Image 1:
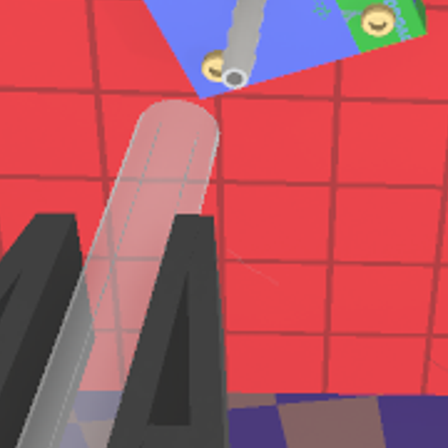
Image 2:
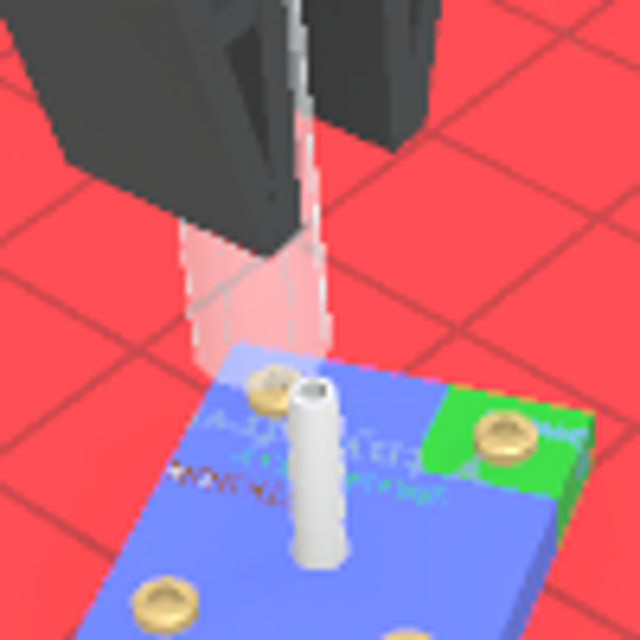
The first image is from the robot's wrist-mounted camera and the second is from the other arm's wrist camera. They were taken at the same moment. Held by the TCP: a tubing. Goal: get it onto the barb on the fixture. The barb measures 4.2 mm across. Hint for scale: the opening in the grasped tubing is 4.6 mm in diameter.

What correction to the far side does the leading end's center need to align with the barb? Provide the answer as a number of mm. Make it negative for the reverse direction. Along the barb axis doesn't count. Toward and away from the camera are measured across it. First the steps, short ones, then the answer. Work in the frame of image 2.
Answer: Image 2: leading end at (262, 346), barb at (312, 390)
Image 1: leading end at (179, 129), barb at (234, 78)
Let g be the gap along the axis, d the offset away from image 2's camera, and s the offset to the right in image 2
s ≈ -3.4 mm
In image 2 it looks 3.3 mm out along the axis: 0.74 g + 0.67 d + 0.01 s = 3.3
In image 1 it looks 6.3 mm out along the axis: 0.7 g - 0.57 d + 0.42 s = 6.3
Solving: g = 7.9 mm, d = -3.8 mm
So: 3.8
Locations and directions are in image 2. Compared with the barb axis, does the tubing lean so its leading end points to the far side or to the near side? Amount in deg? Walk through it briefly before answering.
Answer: If it were straight, the tubing would be seen about 49° from end-on
It's seen about 48° from end-on
Its rear end leans 49 - 48 = 1° to the near side, so its leading end points to the far side
So: 1° to the far side
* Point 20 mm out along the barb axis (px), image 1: (203, 222)
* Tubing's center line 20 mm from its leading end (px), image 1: (127, 292)
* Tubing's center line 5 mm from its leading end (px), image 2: (256, 291)
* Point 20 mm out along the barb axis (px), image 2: (302, 172)
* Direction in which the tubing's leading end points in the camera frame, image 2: [0.05, 0.76, 0.65]
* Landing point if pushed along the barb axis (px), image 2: (267, 429)
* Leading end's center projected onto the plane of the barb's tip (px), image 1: (192, 79)
